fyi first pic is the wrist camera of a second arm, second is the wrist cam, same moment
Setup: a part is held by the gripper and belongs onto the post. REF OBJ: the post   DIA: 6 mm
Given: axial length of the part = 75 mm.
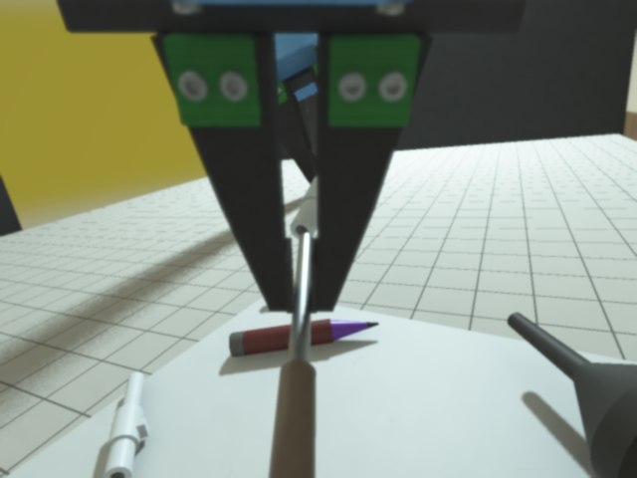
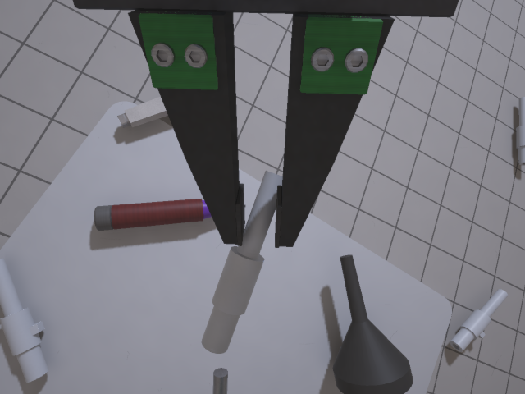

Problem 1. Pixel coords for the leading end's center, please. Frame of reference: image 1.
(301,230)

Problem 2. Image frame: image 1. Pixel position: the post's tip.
(305,239)

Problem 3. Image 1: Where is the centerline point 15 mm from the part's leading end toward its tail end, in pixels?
(311,212)

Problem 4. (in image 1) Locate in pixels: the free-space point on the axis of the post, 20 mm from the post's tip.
(307,216)

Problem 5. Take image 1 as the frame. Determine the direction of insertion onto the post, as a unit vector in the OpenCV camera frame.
[0.00, 0.52, -0.85]

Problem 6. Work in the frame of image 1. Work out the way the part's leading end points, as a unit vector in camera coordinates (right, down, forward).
[-0.28, 0.60, -0.75]

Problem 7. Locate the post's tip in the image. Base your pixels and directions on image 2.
(220,372)

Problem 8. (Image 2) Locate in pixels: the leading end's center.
(214,345)

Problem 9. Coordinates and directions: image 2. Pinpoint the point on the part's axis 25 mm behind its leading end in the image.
(234,289)

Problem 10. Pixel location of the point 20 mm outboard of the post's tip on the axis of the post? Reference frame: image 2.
(222,326)

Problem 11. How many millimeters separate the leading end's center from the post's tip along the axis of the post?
11.0 mm

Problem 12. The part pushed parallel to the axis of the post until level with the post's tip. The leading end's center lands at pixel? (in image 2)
(213,370)

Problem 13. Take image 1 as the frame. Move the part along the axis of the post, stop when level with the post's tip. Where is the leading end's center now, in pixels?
(300,244)

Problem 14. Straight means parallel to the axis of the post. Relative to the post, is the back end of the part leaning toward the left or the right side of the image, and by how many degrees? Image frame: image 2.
Toward the right side, 17 degrees

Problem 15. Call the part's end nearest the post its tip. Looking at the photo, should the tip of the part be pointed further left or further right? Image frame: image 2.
It should be pointed further right.

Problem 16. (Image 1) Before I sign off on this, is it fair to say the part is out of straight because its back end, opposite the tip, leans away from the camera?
No

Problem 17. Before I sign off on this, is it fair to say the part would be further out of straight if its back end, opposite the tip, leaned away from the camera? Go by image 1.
No
